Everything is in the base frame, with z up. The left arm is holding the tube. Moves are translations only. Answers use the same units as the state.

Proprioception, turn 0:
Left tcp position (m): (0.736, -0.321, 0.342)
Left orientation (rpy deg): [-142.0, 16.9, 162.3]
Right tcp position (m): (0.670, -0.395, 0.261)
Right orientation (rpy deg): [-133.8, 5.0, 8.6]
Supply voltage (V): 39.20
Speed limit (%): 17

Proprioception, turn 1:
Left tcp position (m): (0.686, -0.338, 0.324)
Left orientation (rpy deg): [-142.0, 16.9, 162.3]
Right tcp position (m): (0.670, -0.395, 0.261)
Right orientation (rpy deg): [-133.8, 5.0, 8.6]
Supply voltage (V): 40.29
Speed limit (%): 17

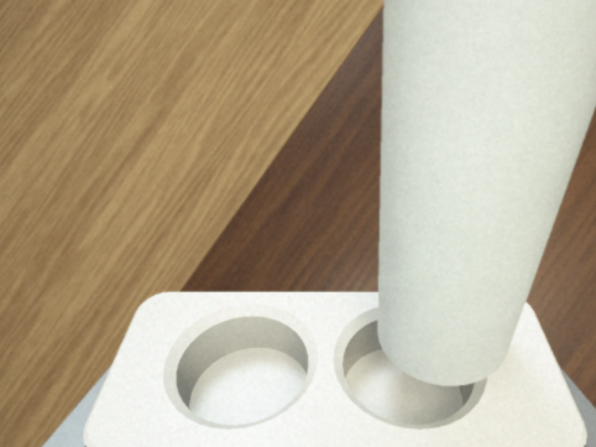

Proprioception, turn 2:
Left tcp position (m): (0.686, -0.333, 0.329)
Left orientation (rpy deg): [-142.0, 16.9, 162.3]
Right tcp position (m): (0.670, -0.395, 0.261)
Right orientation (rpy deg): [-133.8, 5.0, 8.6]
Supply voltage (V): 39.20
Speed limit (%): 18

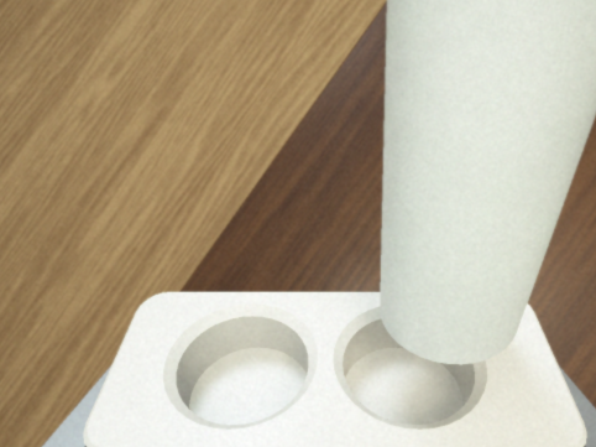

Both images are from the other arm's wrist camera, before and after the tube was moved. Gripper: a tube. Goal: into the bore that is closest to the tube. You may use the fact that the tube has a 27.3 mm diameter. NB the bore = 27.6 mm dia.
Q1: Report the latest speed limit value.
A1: 18%
